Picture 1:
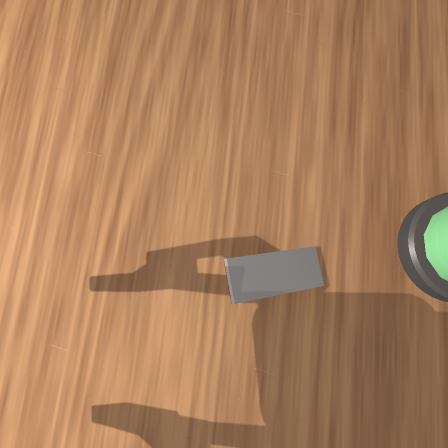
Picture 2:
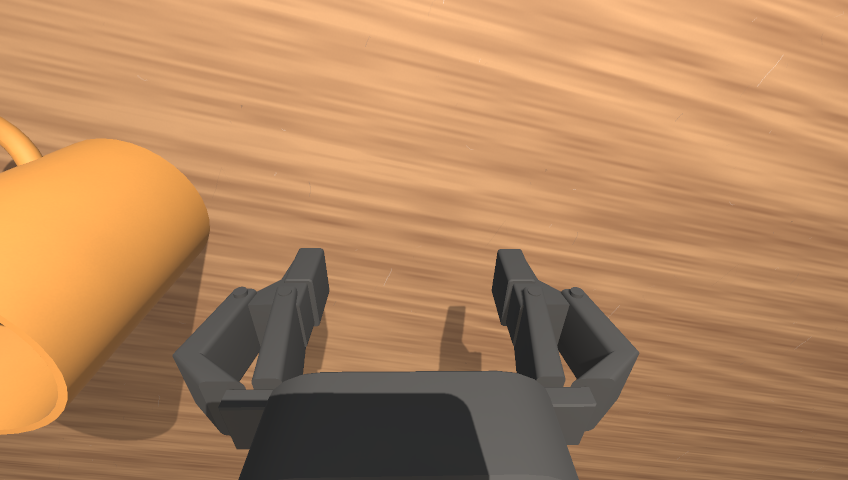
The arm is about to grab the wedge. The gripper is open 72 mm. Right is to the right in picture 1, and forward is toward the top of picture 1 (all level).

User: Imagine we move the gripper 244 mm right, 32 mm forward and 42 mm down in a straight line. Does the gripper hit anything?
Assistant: No.
